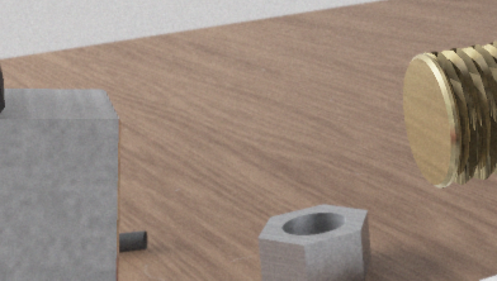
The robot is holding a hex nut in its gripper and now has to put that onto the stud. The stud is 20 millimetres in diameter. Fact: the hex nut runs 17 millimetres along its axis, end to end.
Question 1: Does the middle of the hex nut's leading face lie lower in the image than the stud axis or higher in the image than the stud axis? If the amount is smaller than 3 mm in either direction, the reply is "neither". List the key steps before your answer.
Leading end at (103, 233), stud at (425, 121)
Gap along the axis ≈ 43.5 mm
Pushed straight on, it lands at (437, 165)
Its miss has a component of 45.3 px down in the image
Scale that way ≈ 7.14 px/mm
Offset = 45.3 / 7.14 = 6.3 mm
Final answer: Lower

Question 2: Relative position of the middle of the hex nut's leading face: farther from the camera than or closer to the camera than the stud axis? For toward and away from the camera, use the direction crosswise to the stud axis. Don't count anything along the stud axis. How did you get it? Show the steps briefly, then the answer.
Leading end at (103, 233), stud at (425, 121)
Gap along the axis ≈ 43.5 mm
Pushed straight on, it lands at (437, 165)
Its miss has a component of 3.6 px closer to the camera
Scale that way ≈ 2.42 px/mm
Offset = 3.6 / 2.42 = 1.5 mm
Final answer: Closer

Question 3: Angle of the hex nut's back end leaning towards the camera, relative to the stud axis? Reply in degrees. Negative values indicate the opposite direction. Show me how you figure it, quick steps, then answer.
If it were straight, the hex nut would be seen about 87° from end-on
It's seen about 84° from end-on
Its back end leans 87 - 84 = 3° closer to the camera, so its leading end points farther from the camera
Final answer: 3

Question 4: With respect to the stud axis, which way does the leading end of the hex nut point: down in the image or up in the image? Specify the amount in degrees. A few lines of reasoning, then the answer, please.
Leading end at (103, 233)
10 mm back along its center line: (10, 238)
If it were straight, that would be at (11, 252)
The difference has a component of 14.4 px up in the image
At about 8.68 px/mm, that's 14.4 / 8.68 = 1.7 mm
Its back end leans asin(1.7 / 10) = 10° that way, so its leading end points down in the image
Final answer: Down, 10 degrees
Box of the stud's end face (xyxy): [403, 58, 450, 184]
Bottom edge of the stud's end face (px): (436, 184)
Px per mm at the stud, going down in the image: 7.1
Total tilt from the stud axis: 10 degrees
